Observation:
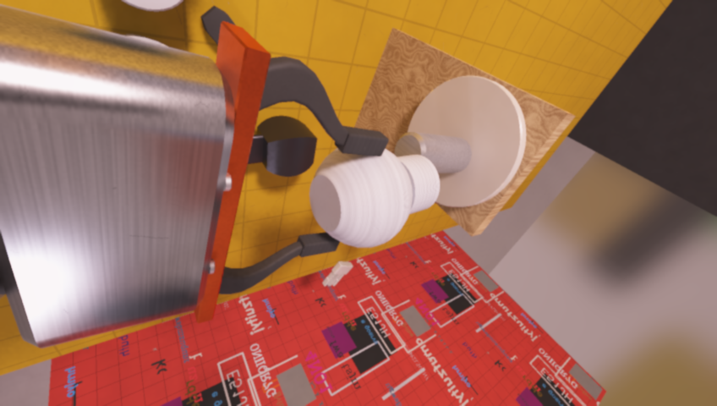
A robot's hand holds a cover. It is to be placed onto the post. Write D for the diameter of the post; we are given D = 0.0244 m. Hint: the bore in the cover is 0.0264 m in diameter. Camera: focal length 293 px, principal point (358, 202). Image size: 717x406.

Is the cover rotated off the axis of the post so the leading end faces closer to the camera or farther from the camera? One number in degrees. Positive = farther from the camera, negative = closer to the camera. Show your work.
If it were straight, the cover would be seen about 39° from end-on
It's seen about 41° from end-on
Its rear end leans 41 - 39 = 2° farther from the camera, so its leading end points closer to the camera
Answer: -2

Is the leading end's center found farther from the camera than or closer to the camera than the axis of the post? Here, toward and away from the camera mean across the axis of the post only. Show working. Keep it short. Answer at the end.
Leading end at (416, 182), post at (407, 152)
Gap along the axis ≈ 3.2 mm
Pushed straight on, it lands at (420, 182)
Its miss has a component of 14.0 px closer to the camera
Scale that way ≈ 1.36 px/mm
Offset = 14.0 / 1.36 = 10.3 mm
Answer: closer

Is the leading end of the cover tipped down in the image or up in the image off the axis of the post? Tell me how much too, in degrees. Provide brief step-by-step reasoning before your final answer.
Leading end at (416, 182)
50 mm back along its center line: (344, 198)
If it were straight, that would be at (345, 186)
The difference has a component of 12.9 px down in the image
At about 2.19 px/mm, that's 12.9 / 2.19 = 5.9 mm
Its rear end leans asin(5.9 / 50) = 7° that way, so its leading end points up in the image
Answer: 7 degrees up

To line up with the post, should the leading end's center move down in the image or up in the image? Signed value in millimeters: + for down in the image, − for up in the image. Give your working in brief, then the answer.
Leading end at (416, 182), post at (407, 152)
Gap along the axis ≈ 3.2 mm
Pushed straight on, it lands at (420, 182)
Its miss has a component of 29.6 px down in the image
Scale that way ≈ 1.75 px/mm
Offset = 29.6 / 1.75 = 16.9 mm
Answer: -16.9
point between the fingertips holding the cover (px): (355, 197)
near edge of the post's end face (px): (421, 152)
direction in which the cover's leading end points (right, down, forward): [0.78, -0.19, 0.60]
